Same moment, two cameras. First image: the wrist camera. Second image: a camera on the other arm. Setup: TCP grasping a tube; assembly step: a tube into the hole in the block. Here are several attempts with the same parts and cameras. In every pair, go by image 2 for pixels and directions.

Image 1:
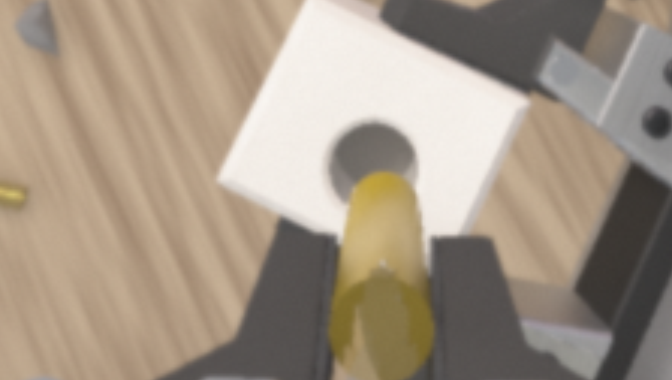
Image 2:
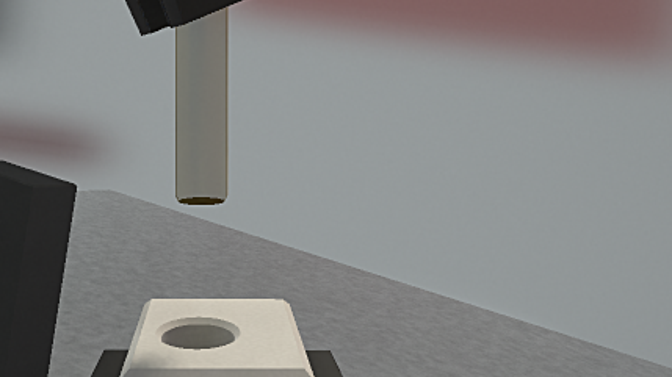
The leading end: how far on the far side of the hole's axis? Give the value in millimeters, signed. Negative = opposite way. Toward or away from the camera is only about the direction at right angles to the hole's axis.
-1.5

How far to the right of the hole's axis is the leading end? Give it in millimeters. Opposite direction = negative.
0.6

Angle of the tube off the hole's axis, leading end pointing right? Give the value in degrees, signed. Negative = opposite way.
0

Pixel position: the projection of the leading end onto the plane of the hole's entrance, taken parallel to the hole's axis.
[201, 335]

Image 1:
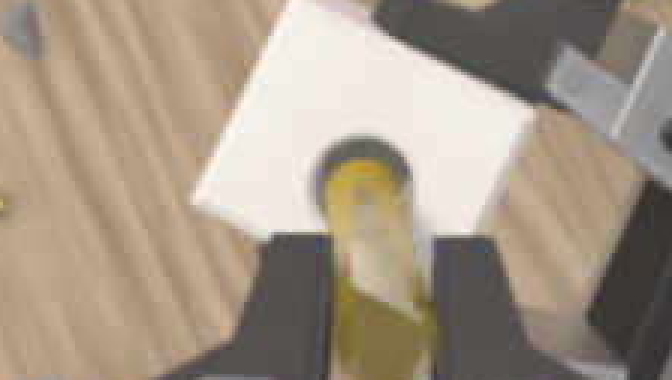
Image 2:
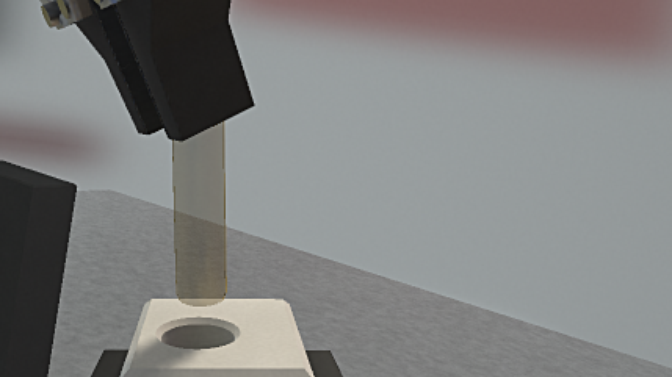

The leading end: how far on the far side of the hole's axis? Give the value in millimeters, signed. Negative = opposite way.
0.5

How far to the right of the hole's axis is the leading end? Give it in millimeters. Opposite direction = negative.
0.6

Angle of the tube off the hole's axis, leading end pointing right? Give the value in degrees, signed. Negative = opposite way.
1

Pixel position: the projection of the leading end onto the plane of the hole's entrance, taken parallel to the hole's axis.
[201, 331]

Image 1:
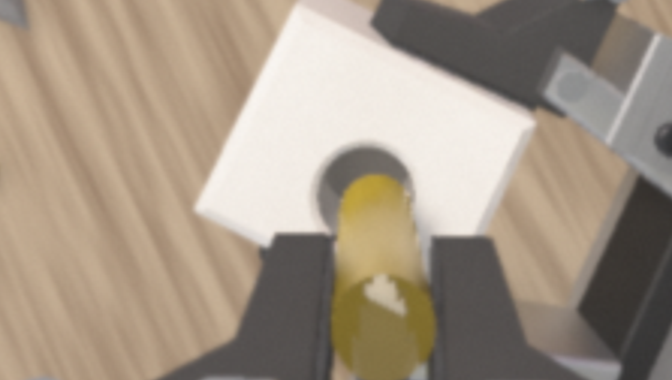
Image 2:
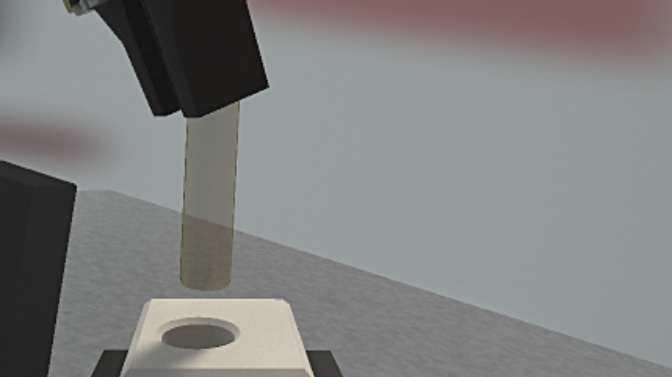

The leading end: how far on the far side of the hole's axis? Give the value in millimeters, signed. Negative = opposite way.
-0.7

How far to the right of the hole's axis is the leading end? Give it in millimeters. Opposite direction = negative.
1.2

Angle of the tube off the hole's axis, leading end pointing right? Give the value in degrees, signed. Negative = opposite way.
-3

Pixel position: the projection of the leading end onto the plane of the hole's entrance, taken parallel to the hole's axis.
[204, 333]

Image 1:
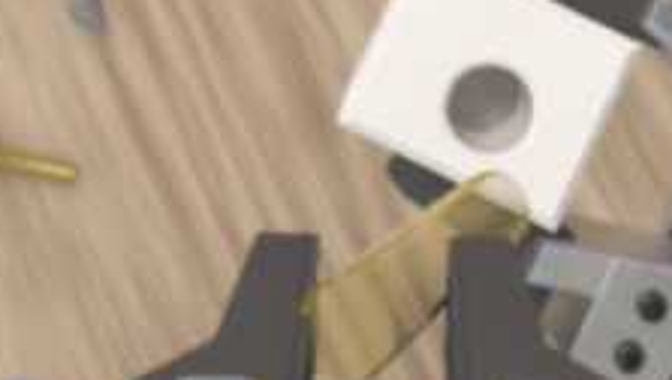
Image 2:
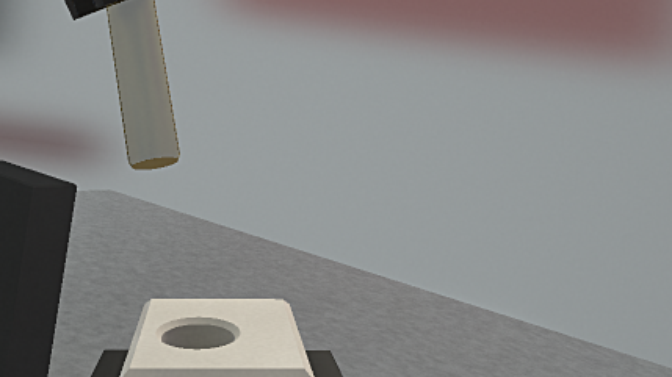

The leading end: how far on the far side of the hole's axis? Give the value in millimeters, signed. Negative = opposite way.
-1.1

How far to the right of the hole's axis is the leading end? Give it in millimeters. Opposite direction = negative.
-7.2

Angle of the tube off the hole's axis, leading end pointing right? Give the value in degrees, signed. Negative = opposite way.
9

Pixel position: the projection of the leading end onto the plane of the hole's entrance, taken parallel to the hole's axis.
[155, 335]
